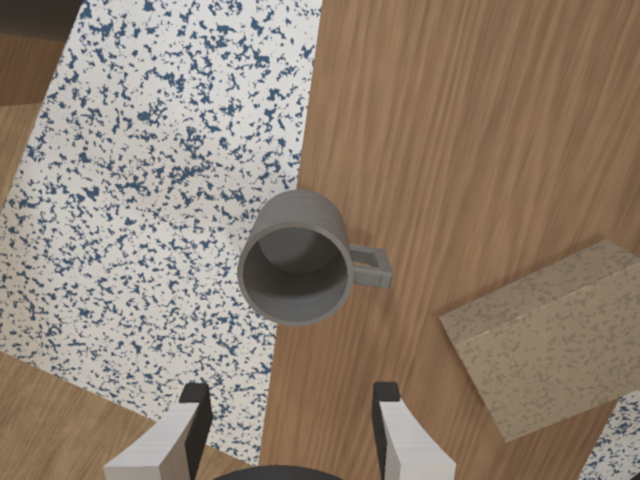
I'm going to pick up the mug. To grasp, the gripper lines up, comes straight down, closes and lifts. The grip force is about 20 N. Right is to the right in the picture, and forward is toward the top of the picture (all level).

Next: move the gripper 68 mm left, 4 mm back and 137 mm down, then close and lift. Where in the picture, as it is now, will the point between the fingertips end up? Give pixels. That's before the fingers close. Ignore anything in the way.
(204, 261)

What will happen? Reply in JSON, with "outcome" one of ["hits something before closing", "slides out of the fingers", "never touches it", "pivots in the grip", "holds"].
{"outcome": "hits something before closing"}

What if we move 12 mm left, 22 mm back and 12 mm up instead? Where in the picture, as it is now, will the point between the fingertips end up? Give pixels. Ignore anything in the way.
(258, 470)

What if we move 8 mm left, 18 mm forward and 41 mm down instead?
(277, 304)

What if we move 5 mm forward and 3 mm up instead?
(291, 397)

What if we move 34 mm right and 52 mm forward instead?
(389, 276)
